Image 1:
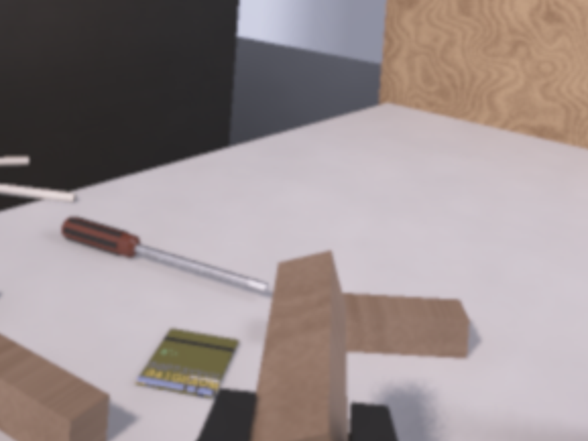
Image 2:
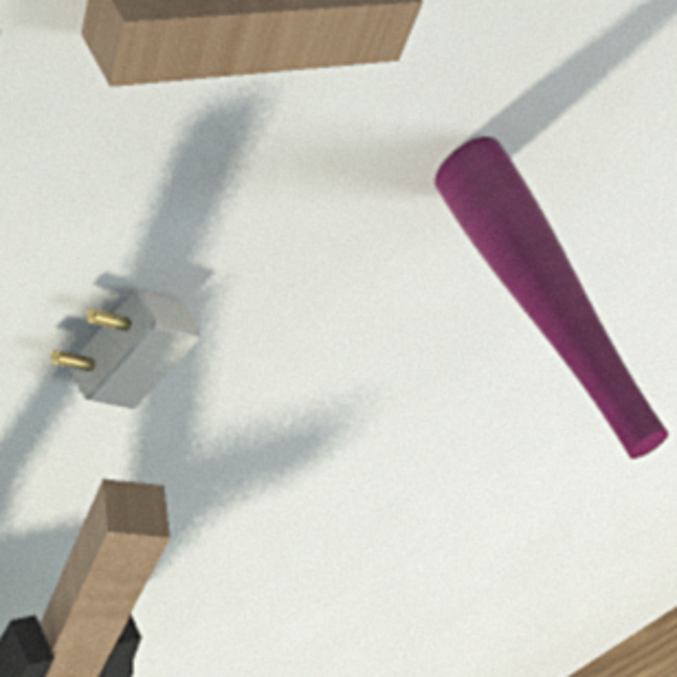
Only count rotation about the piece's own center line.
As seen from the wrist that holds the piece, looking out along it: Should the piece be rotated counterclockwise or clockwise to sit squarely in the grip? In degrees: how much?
19 degrees clockwise
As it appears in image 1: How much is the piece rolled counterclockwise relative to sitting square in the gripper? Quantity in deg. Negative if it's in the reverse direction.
19
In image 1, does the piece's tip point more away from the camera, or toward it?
Away
